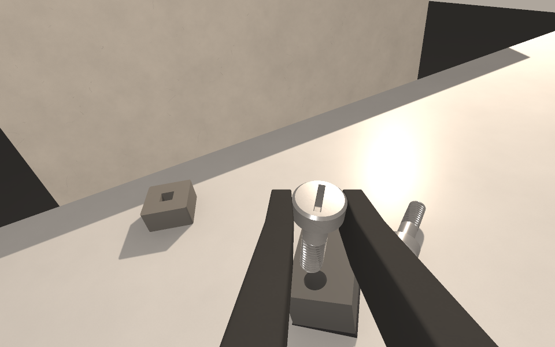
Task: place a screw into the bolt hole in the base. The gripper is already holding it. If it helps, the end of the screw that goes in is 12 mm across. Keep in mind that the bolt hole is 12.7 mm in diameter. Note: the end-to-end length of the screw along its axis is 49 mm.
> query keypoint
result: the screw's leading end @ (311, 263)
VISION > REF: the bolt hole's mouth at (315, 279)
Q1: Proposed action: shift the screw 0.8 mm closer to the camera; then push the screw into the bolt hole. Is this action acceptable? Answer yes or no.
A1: No. That move goes the wrong way. Tilt the screw's rear end 11° left and 7° farther from the camera, pivoting on its leading end. Move the screw 0.8 mm farther from the camera. Then slide it straight in.
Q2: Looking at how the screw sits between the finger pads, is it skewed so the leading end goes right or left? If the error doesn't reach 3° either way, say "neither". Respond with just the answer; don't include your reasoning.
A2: neither
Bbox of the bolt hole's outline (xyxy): [303, 270, 326, 290]
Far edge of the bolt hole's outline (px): (313, 270)
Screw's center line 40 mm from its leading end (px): (317, 211)
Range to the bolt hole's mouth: 17.9 cm
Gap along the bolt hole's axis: 15.6 mm
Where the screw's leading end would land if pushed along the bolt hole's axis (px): (315, 281)
